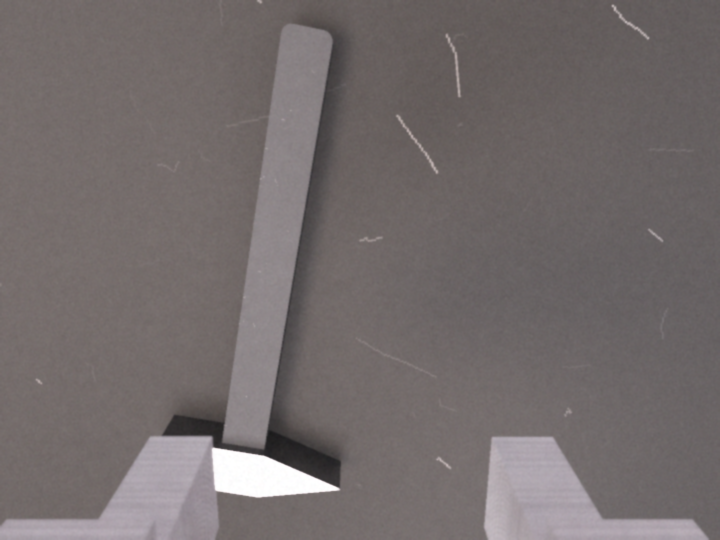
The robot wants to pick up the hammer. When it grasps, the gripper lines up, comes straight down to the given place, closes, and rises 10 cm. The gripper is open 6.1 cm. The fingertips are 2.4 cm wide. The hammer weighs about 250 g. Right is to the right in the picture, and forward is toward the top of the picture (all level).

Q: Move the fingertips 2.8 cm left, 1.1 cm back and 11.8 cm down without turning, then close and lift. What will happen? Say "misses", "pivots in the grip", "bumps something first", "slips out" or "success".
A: success

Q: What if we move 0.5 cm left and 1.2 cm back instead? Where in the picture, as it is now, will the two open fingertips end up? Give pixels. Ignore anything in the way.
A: (200, 525) and (464, 525)

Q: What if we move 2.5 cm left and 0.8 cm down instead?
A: (120, 460) and (377, 460)

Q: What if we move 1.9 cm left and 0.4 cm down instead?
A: (138, 469) and (402, 469)
